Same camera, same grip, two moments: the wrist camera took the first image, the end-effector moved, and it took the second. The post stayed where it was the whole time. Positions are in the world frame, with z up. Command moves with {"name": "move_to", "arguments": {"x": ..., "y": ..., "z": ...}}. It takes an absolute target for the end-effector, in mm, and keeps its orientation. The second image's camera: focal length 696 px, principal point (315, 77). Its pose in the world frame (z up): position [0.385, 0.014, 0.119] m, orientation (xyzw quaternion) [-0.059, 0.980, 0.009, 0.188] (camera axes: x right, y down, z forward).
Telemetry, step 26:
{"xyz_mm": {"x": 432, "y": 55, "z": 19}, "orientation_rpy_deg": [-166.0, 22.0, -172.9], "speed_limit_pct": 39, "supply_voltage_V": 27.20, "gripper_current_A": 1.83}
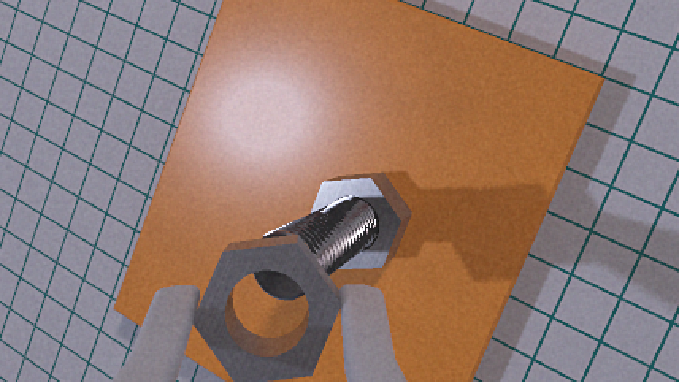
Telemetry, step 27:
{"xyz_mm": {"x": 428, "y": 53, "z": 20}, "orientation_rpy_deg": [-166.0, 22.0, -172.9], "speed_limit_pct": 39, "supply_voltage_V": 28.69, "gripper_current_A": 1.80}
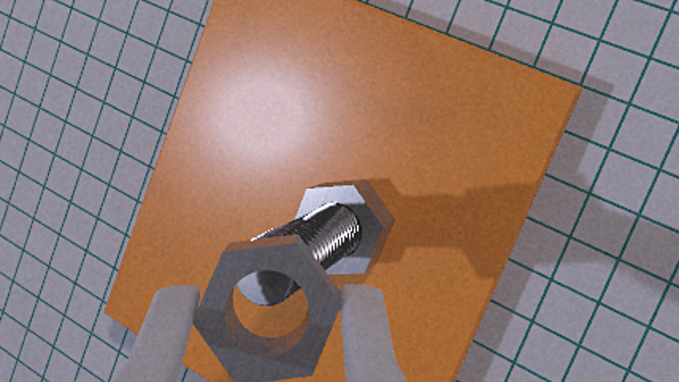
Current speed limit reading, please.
39%

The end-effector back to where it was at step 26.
{"name": "move_to", "arguments": {"x": 432, "y": 55, "z": 19}}
